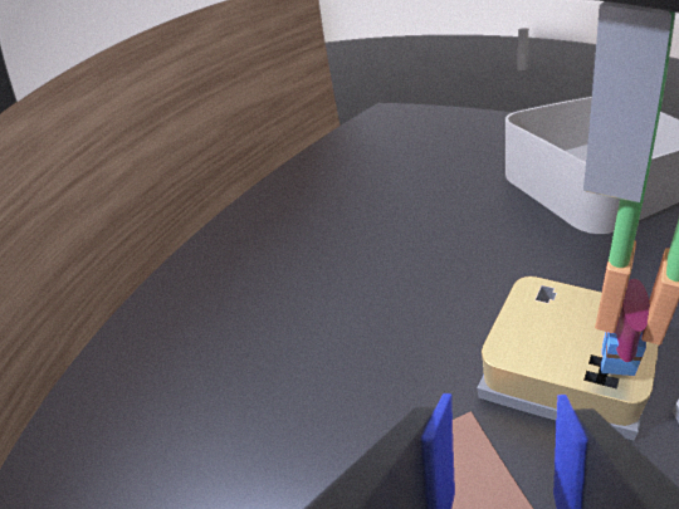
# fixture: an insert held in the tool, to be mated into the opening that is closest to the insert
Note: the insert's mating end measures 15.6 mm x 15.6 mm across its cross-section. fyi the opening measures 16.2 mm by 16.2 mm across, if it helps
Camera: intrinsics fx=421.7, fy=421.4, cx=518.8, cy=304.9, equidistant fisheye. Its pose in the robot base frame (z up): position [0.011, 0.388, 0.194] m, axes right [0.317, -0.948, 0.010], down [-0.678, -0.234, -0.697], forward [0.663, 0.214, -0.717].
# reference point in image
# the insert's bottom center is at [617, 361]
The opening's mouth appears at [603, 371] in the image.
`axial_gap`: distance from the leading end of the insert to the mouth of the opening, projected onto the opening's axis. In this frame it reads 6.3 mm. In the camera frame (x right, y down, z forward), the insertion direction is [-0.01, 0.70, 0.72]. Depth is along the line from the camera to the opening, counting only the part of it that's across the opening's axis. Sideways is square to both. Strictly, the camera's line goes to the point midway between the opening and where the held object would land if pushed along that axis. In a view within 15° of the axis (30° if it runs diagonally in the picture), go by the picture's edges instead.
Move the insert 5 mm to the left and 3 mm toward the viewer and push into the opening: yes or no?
No. Tilt the insert's back end 2.2 degrees away from the viewer, pivoting on its bottom. Twist it 10.6 degrees clockwise, as seen from its back end. Then make that move, and guide it straight in.

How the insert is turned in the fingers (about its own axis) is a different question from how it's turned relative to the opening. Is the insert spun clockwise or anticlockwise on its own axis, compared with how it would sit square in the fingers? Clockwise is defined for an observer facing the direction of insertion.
Anticlockwise

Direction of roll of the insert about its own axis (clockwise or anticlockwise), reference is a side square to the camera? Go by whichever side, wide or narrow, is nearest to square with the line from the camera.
Anticlockwise

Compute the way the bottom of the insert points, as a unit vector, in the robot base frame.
[0.04, 0.01, -1.00]

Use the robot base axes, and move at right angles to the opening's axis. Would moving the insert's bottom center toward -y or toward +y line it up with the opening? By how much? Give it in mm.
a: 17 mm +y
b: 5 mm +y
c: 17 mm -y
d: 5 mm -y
b

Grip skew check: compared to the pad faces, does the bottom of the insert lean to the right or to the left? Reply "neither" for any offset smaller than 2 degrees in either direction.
neither

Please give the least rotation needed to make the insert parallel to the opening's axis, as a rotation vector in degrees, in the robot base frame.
[0, 2, 0]

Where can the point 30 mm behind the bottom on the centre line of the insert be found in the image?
[631, 319]

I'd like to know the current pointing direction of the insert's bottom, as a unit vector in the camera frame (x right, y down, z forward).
[-0.01, 0.67, 0.74]

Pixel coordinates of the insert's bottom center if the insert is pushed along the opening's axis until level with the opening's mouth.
[615, 369]

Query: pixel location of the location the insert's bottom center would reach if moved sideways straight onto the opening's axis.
[605, 363]

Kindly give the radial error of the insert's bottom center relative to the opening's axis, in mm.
6 mm
